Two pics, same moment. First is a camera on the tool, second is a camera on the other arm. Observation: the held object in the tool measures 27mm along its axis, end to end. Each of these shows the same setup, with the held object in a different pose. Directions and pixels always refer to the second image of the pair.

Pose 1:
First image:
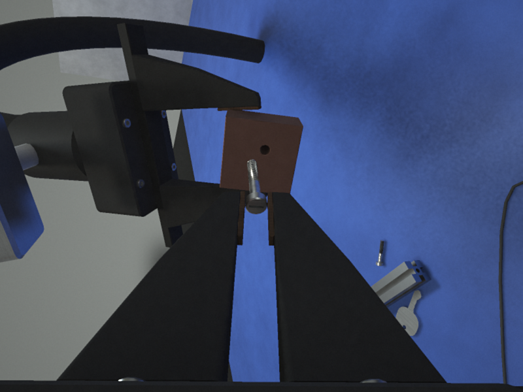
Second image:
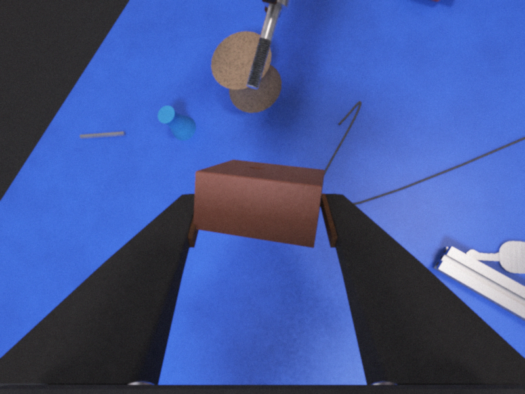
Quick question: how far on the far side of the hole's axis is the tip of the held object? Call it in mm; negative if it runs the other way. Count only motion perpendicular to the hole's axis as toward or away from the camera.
-6.0
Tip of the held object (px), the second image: (252, 87)

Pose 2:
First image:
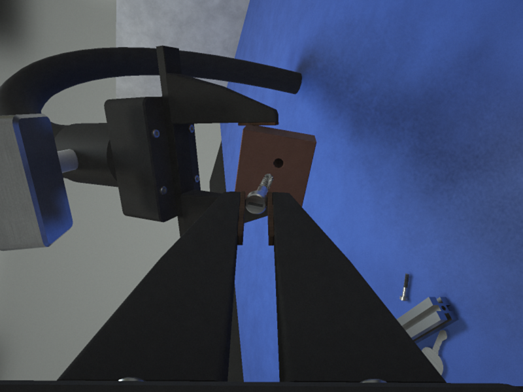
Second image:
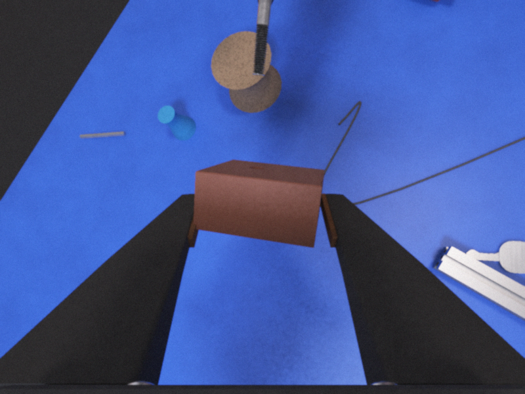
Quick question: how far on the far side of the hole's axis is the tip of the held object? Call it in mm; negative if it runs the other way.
-2.6
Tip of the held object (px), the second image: (258, 75)

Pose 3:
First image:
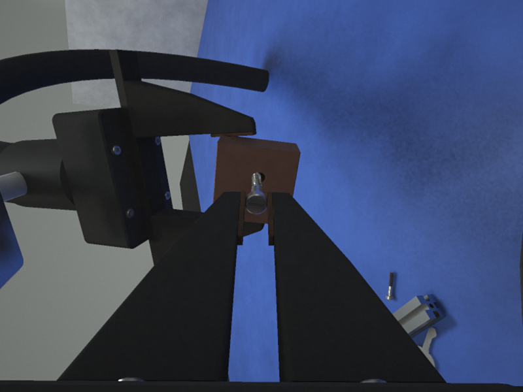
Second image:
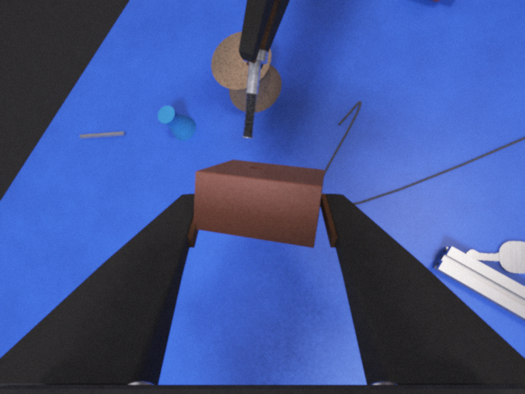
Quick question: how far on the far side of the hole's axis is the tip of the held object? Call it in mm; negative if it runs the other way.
-0.9
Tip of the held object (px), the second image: (247, 137)

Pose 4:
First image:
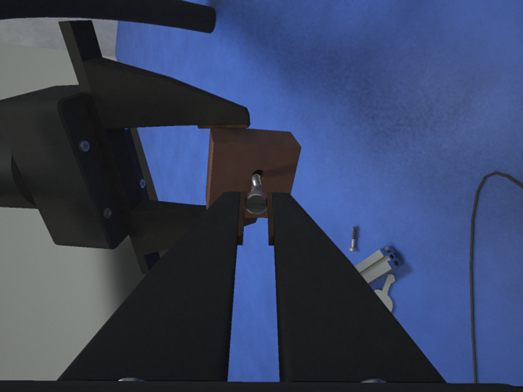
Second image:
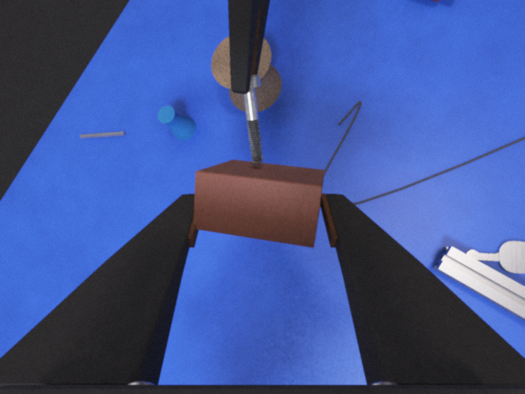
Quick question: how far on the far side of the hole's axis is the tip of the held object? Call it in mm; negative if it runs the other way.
-1.3
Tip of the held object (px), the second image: (257, 161)

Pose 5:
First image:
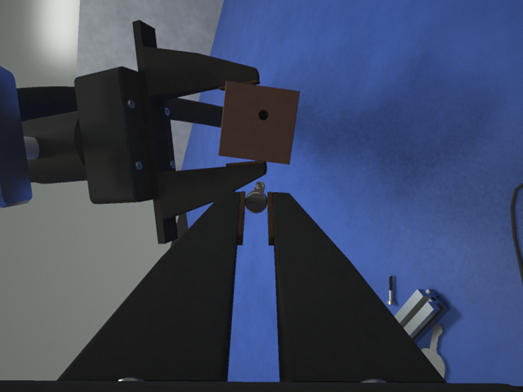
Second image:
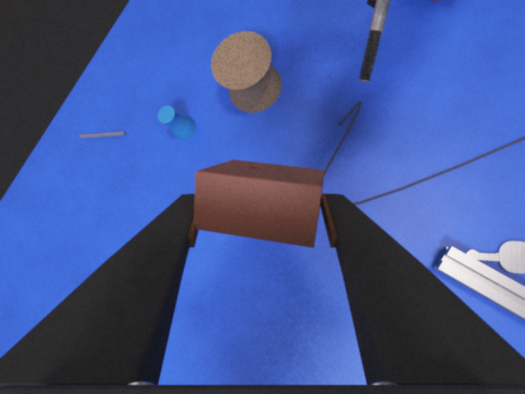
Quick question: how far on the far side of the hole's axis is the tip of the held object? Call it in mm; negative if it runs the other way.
-1.0
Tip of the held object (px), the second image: (364, 81)

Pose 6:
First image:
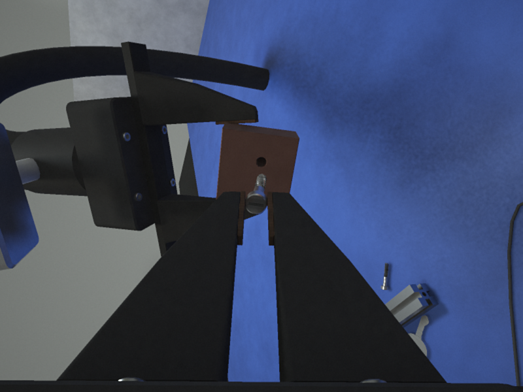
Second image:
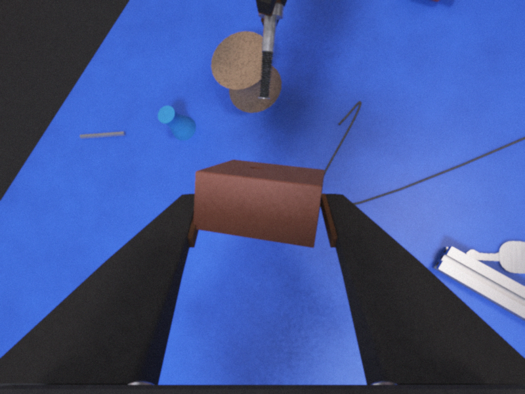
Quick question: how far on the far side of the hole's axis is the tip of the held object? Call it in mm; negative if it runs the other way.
-0.1
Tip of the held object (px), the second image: (264, 98)
